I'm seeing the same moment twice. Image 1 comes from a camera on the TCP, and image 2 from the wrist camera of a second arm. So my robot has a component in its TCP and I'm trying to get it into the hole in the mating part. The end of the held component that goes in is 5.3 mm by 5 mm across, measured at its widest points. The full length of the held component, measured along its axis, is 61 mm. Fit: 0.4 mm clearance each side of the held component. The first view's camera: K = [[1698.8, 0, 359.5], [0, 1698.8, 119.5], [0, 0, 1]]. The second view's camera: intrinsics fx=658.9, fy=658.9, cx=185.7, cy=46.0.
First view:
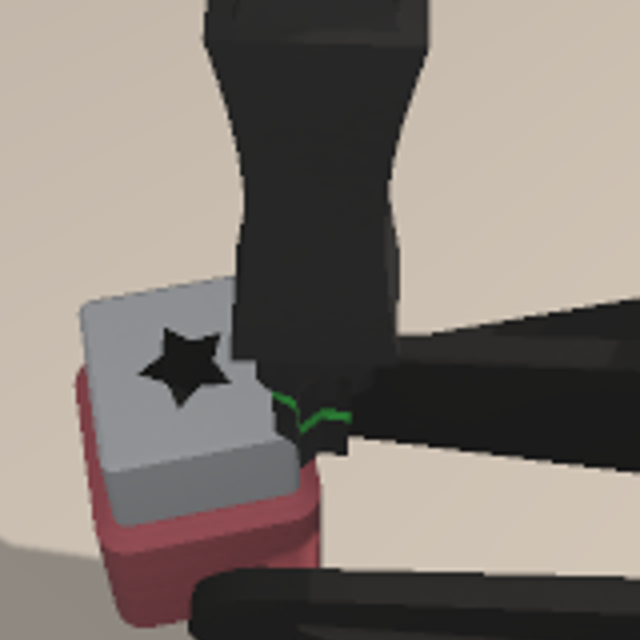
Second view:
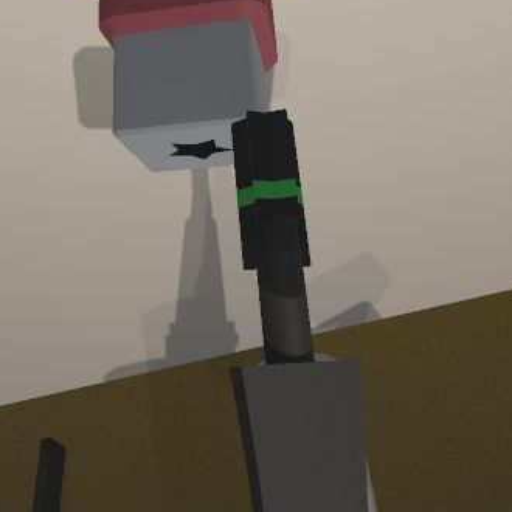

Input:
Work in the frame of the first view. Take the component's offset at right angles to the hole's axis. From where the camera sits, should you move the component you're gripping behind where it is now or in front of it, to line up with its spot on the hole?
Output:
Behind
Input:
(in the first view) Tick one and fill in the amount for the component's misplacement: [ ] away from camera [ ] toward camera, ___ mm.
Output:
Toward camera, 6.1 mm
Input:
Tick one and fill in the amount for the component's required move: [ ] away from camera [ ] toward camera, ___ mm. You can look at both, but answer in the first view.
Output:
Away from camera, 6.1 mm
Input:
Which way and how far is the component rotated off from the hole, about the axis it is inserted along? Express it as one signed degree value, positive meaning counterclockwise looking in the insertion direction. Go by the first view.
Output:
-13.4°
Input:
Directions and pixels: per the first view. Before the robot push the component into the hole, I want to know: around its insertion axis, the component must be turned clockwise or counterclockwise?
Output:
Counterclockwise
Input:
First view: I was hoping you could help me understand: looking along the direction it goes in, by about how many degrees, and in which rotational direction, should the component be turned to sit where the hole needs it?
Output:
13.4° counterclockwise
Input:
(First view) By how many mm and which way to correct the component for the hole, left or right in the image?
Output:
8.4 mm left
